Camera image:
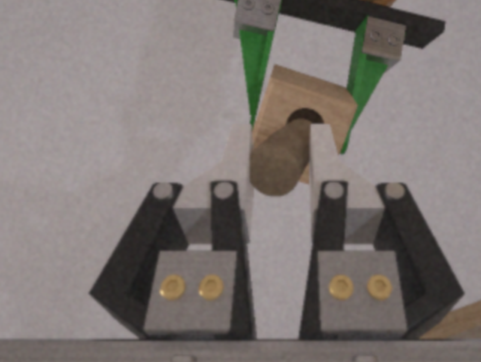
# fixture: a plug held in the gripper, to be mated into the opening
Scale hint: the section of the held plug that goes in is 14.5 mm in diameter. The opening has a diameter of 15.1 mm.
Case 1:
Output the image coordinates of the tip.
(301, 133)
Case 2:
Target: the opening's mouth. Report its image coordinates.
(305, 127)
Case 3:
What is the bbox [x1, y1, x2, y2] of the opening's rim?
[285, 107, 324, 145]
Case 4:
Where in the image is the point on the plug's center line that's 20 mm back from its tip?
(287, 151)
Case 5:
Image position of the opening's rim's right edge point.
(324, 125)
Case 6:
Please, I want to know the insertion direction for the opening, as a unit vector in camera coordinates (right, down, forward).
[0.00, -0.24, 0.97]
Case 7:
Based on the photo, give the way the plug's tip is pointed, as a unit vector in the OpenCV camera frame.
[0.24, -0.23, 0.94]
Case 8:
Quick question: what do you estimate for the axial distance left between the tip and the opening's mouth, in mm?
12
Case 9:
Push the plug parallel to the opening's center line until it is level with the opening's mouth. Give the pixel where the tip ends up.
(301, 124)
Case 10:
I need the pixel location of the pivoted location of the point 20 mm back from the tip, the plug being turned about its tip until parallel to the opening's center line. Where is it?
(303, 152)
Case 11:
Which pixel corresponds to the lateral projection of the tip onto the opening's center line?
(305, 136)
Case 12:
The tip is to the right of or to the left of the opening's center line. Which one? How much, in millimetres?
1 mm left
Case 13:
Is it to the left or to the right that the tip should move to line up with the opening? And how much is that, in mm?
1 mm right
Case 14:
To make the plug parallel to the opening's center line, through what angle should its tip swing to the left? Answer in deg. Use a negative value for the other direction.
14
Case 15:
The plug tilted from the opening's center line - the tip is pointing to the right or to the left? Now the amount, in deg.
14 degrees right
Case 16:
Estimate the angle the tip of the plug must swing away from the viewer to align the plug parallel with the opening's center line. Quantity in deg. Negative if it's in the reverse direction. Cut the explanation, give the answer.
-1
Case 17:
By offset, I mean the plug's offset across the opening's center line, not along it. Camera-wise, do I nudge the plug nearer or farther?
farther
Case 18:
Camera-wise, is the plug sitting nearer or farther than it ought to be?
nearer
